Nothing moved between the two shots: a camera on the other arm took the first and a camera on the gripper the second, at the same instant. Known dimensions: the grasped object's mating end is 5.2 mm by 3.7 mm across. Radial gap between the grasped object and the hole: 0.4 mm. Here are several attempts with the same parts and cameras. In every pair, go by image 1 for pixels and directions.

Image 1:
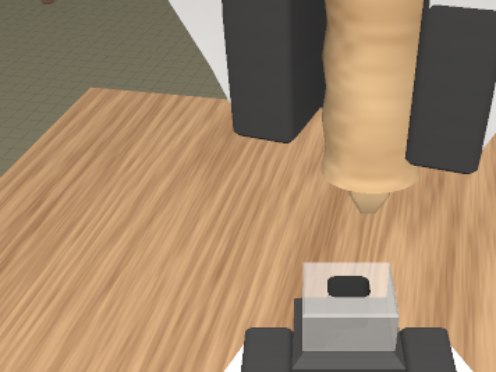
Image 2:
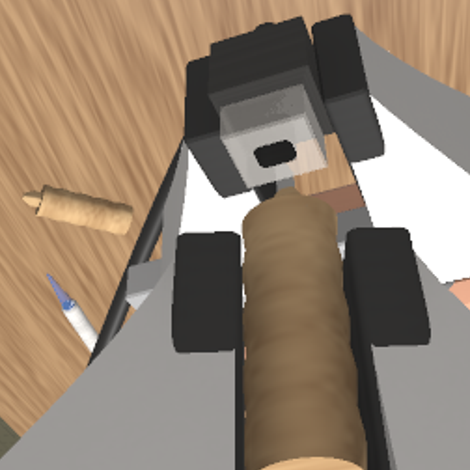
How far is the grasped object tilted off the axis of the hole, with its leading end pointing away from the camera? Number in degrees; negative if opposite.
-1

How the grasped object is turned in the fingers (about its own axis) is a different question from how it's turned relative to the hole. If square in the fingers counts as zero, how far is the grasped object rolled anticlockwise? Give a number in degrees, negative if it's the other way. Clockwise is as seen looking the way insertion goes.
19

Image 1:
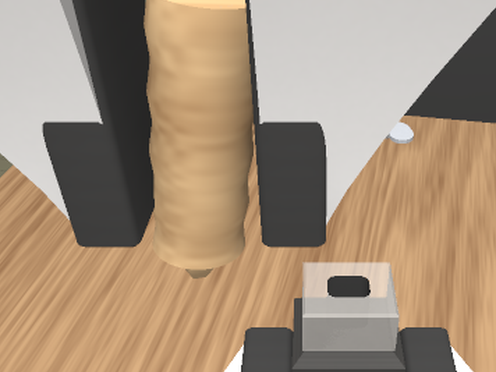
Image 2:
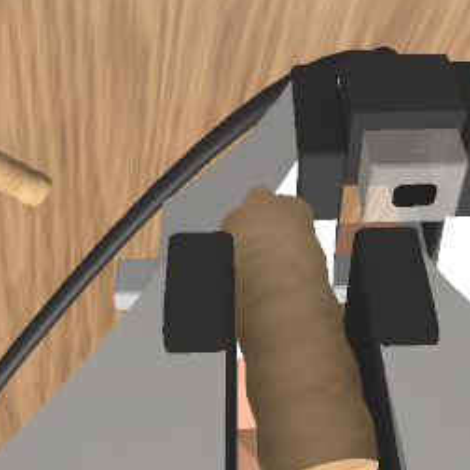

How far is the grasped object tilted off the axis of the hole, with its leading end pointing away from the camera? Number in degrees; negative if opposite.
2

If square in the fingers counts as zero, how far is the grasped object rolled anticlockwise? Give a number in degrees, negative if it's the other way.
23

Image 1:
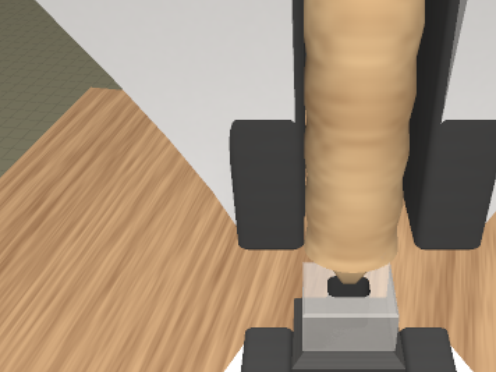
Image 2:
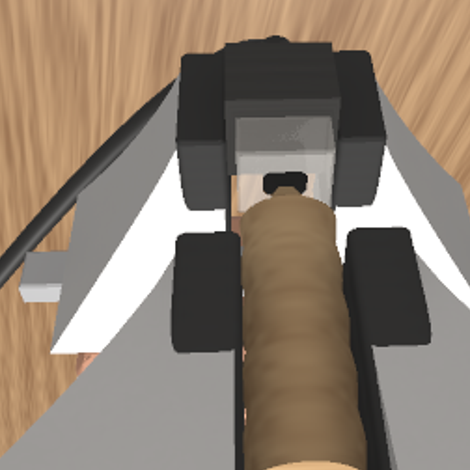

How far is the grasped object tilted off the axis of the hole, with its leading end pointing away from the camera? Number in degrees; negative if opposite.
0

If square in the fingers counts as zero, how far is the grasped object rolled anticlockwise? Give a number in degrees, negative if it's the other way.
0

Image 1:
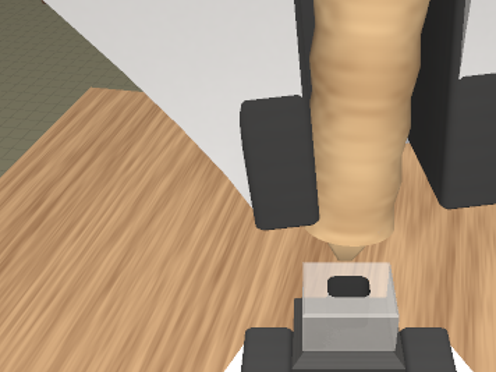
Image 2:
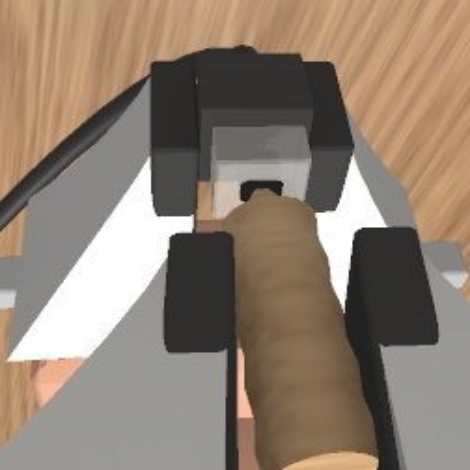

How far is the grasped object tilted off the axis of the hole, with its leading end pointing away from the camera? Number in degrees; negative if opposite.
-2

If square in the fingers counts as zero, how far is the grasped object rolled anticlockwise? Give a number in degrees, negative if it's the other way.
-6
